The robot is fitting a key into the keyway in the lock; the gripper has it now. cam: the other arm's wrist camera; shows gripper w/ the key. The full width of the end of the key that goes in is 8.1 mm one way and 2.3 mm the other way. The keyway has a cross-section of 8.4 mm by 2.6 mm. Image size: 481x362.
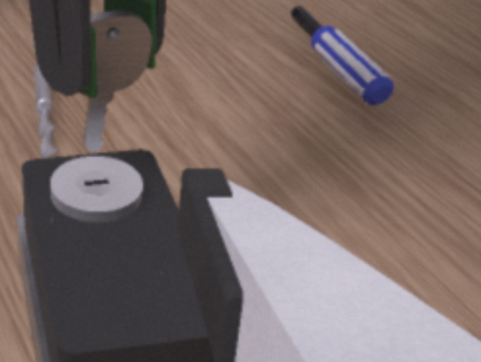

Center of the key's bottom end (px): [93, 149]
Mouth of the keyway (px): [96, 182]
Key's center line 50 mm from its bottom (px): [113, 16]
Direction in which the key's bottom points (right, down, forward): [-0.08, 0.73, 0.68]
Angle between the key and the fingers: 10.4°
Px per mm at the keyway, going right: 3.0
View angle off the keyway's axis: 53.3°
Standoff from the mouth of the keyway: 7.3 mm
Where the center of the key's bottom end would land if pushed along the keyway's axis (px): [93, 167]
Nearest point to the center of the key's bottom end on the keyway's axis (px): [97, 165]

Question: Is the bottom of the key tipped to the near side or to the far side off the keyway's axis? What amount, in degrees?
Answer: Far side, 3.6°

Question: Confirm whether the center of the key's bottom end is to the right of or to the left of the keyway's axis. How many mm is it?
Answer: Left, 1.2 mm

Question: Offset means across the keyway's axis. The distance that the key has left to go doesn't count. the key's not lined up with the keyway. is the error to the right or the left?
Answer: to the left

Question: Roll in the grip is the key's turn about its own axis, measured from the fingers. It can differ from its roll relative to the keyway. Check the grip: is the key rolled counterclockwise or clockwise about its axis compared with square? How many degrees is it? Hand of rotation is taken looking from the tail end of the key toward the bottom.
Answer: Unclear from this view: probably between 40.0° clockwise and 8.0° clockwise. I'd look again from closer, or from another side.

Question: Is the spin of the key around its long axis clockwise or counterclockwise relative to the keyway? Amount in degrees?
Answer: Hard to tell from this view: somewhere between 1.0° counterclockwise and 33.0° counterclockwise. A closer look or another angle would help.

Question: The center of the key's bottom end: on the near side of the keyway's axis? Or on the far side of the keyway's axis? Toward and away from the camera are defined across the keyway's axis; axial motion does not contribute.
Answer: Far side

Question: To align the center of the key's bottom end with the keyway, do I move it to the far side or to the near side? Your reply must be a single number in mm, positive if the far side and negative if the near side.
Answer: -9.0
